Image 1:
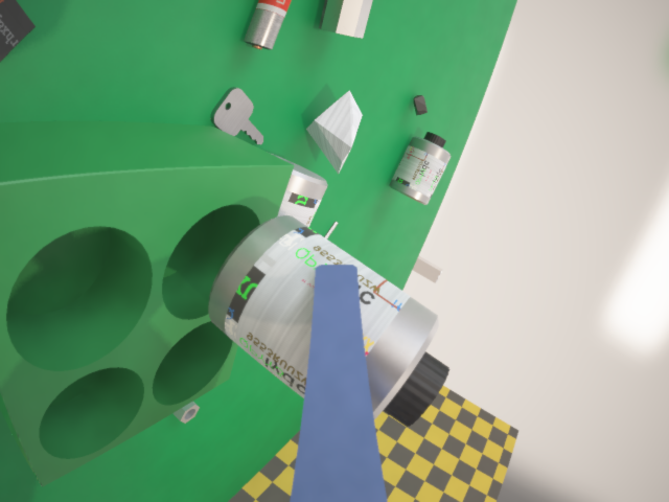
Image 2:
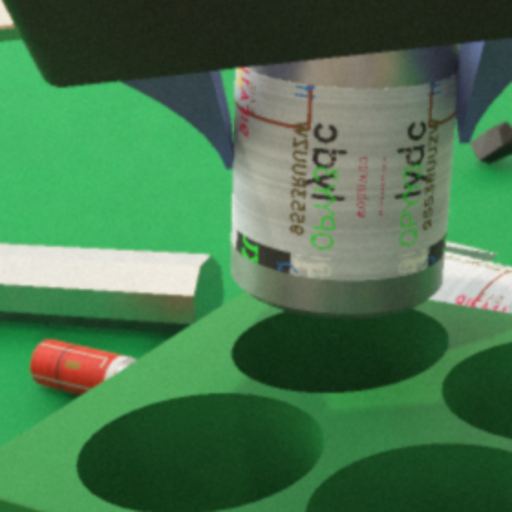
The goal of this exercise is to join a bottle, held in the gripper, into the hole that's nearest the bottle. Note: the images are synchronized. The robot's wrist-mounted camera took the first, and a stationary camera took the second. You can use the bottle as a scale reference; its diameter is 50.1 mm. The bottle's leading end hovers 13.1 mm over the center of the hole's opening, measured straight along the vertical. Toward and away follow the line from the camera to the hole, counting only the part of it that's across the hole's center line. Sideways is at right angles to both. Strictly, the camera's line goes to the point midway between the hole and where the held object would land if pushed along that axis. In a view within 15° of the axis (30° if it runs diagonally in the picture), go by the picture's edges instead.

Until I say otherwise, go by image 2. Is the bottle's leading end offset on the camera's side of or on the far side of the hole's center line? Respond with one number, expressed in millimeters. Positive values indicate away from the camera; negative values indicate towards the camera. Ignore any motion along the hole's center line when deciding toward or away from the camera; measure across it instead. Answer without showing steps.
7.7
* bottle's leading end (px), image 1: (253, 269)
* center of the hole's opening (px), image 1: (215, 265)
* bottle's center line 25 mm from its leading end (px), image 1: (304, 309)
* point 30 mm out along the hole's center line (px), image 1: (272, 307)
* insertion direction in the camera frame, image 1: [-0.80, -0.48, 0.35]
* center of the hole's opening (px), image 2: (339, 344)
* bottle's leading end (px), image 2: (336, 280)
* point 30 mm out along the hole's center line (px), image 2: (331, 224)
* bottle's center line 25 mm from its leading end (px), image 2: (341, 179)
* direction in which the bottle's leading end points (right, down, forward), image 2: [-0.04, 0.94, 0.34]
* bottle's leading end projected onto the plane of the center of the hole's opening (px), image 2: (340, 330)
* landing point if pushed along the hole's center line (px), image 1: (229, 252)
